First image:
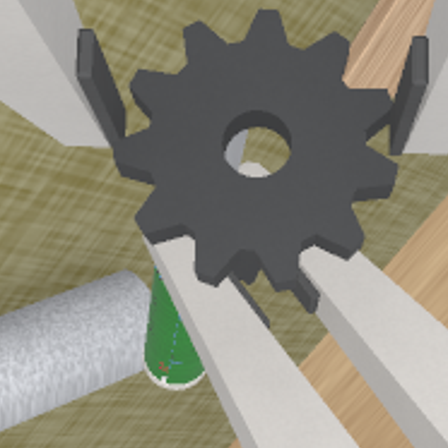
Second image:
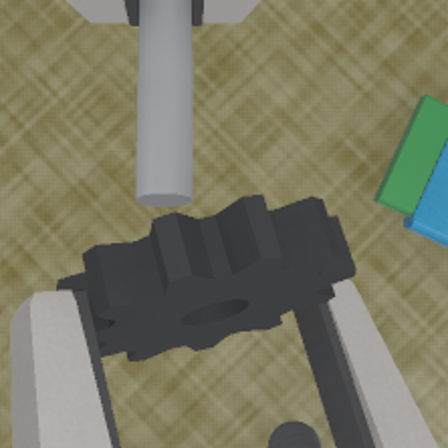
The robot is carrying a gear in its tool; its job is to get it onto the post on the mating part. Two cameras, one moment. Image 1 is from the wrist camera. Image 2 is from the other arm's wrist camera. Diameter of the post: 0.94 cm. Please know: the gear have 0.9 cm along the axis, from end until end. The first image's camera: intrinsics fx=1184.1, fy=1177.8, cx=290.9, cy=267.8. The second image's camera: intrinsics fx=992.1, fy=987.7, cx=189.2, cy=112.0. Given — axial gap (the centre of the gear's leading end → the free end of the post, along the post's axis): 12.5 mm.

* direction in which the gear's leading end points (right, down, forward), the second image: [-0.25, -0.86, 0.43]
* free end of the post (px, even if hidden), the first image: [224, 108]

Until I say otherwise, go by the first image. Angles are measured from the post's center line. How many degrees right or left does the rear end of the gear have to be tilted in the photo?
5° right.

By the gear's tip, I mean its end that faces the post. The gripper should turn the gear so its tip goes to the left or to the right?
So the tip goes to the left.
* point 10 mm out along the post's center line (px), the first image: [231, 75]
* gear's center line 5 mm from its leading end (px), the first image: [257, 150]
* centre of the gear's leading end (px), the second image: [199, 257]
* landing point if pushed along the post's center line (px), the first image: [248, 197]
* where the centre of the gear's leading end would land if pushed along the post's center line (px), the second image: [198, 174]

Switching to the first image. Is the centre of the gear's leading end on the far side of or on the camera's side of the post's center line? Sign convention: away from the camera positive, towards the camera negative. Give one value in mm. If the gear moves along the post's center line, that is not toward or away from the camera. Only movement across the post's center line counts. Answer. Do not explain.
-15.6
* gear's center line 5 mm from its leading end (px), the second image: [207, 289]

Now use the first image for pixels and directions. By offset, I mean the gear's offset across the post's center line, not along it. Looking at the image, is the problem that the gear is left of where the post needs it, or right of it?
It's right of it.

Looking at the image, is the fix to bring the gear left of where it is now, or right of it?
The fix is to bring it left.
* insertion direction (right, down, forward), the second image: [0.00, -0.95, 0.32]

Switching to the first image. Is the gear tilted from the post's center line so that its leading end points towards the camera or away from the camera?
away

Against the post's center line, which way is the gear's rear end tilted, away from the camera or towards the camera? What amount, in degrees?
16° towards
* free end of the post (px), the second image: [164, 200]
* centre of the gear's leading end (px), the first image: [257, 159]
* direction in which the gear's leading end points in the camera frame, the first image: [-0.01, 0.18, 0.98]

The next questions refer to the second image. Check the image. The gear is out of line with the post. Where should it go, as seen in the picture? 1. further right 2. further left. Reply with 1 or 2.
2

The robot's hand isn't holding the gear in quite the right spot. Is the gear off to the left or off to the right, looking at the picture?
It's off to the right.

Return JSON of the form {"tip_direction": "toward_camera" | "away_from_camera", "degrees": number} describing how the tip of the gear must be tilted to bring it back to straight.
{"tip_direction": "toward_camera", "degrees": 8}

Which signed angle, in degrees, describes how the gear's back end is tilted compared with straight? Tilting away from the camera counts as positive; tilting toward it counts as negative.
-8°
